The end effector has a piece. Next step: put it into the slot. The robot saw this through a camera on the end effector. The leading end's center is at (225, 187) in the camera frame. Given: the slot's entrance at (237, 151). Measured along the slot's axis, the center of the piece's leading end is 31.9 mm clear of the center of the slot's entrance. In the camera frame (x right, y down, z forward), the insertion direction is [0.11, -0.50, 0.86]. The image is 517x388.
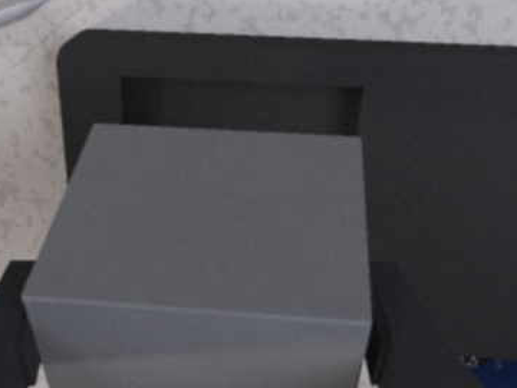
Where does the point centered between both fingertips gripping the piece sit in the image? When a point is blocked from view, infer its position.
(203, 277)
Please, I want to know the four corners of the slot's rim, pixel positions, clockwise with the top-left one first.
(120, 75), (363, 87), (346, 221), (126, 207)
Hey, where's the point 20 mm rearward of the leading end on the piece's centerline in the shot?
(213, 259)
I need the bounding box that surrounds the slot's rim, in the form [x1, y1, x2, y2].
[120, 75, 363, 221]
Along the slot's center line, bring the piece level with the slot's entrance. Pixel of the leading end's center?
(238, 132)
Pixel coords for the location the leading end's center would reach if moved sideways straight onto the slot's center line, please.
(224, 208)
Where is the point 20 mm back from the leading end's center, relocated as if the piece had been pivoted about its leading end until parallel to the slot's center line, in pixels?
(214, 234)
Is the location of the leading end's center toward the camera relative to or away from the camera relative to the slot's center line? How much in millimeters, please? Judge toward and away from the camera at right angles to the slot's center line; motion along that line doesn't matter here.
4.4 mm toward
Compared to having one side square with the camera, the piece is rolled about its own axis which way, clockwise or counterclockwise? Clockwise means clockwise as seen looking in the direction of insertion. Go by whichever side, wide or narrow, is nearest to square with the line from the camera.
counterclockwise
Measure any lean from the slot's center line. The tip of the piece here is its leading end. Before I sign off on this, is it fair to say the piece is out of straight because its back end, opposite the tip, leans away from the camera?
Yes
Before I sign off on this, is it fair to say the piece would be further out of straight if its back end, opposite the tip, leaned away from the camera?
Yes
